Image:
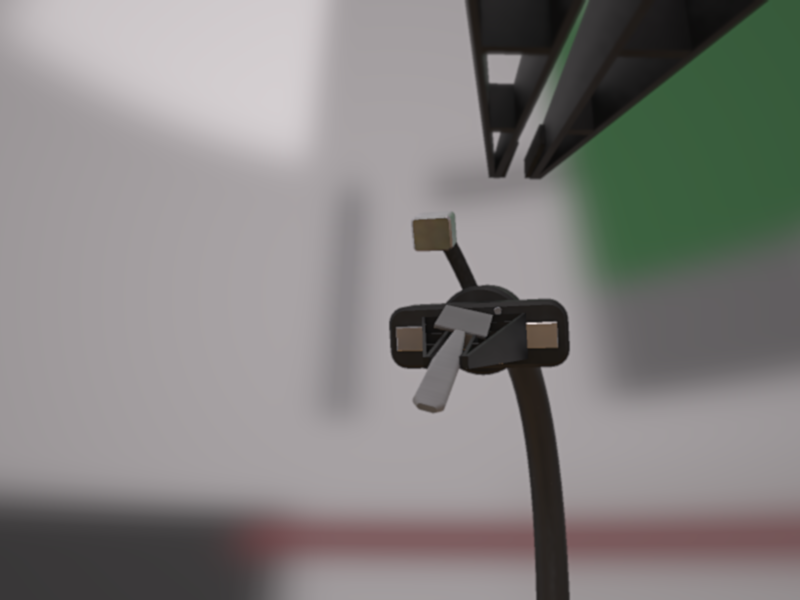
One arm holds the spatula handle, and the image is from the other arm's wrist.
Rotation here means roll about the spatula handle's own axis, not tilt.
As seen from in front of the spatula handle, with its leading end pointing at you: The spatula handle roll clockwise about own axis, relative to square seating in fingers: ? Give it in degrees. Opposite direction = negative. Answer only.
16
